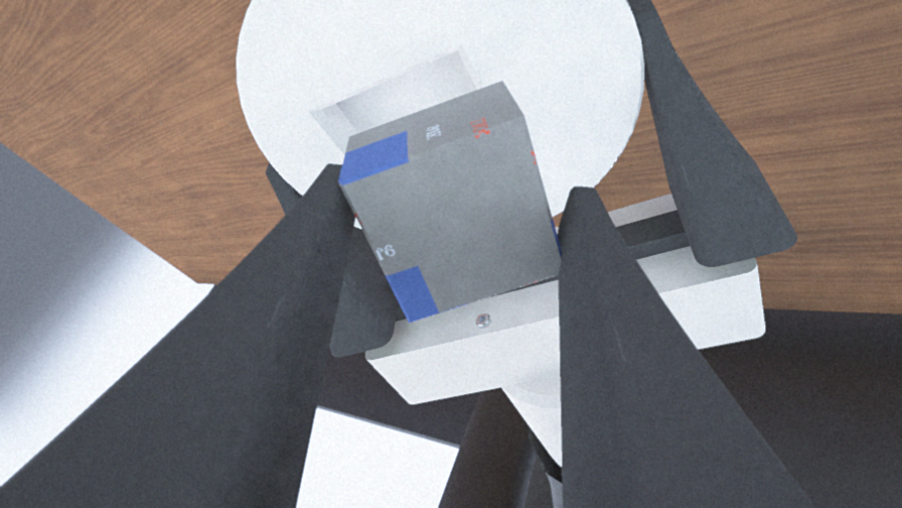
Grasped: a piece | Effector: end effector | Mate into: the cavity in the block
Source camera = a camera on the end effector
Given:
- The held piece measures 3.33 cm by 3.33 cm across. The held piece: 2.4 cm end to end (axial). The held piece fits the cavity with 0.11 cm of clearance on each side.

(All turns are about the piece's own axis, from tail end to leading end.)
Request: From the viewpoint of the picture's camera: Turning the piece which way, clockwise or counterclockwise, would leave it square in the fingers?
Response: clockwise
